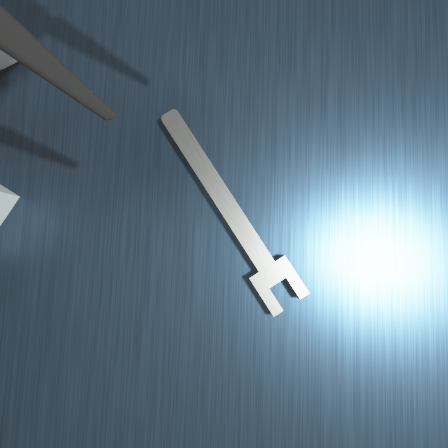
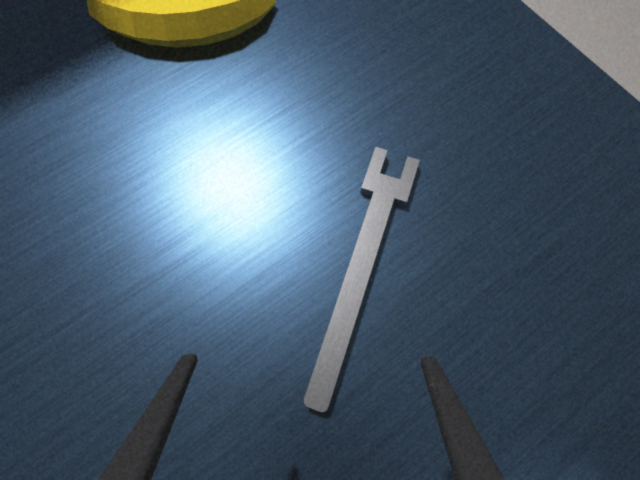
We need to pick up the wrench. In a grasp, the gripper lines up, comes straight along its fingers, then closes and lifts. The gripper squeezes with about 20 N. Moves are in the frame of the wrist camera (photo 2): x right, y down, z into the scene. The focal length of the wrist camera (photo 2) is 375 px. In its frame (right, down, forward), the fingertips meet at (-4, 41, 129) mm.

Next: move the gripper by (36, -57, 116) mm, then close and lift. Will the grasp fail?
Yes.
